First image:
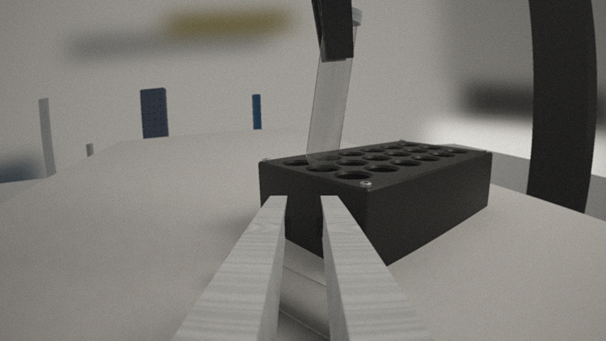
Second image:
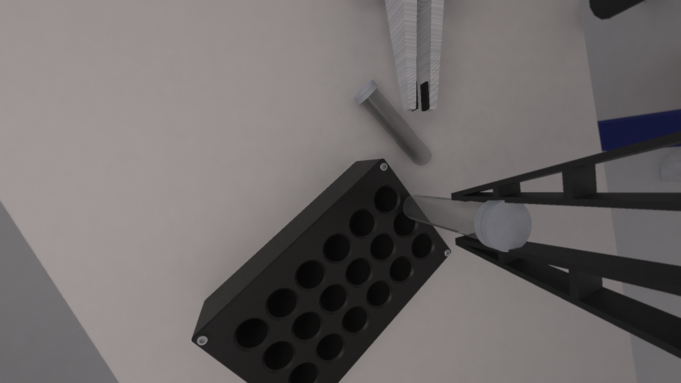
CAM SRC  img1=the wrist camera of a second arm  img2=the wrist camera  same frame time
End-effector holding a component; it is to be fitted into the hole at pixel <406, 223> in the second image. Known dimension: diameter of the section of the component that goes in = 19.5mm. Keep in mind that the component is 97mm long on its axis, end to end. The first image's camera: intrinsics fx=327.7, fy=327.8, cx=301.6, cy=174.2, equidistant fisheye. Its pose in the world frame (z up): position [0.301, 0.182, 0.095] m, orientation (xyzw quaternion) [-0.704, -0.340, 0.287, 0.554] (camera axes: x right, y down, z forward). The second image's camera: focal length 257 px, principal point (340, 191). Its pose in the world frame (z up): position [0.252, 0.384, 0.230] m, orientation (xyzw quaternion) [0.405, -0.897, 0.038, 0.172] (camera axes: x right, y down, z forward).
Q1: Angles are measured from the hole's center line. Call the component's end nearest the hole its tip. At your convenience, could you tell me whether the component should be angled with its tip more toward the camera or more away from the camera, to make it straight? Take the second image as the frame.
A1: Toward

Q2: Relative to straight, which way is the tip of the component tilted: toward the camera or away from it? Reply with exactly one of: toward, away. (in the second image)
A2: away

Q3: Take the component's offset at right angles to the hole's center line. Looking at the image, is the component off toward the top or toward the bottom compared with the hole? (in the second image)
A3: It's off toward the top of the image.

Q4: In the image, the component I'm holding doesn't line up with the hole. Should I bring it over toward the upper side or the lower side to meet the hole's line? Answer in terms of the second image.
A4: lower
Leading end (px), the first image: (319, 169)
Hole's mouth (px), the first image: (323, 168)
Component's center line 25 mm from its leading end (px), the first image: (325, 129)
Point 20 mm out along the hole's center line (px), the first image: (322, 137)
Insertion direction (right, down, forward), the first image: [0.03, 0.97, 0.22]
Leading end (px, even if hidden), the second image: (410, 206)
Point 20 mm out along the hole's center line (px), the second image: (421, 229)
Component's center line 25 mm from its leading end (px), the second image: (425, 209)
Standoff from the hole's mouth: 2.2 mm
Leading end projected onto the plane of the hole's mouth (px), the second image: (408, 205)
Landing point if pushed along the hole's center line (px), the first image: (319, 173)
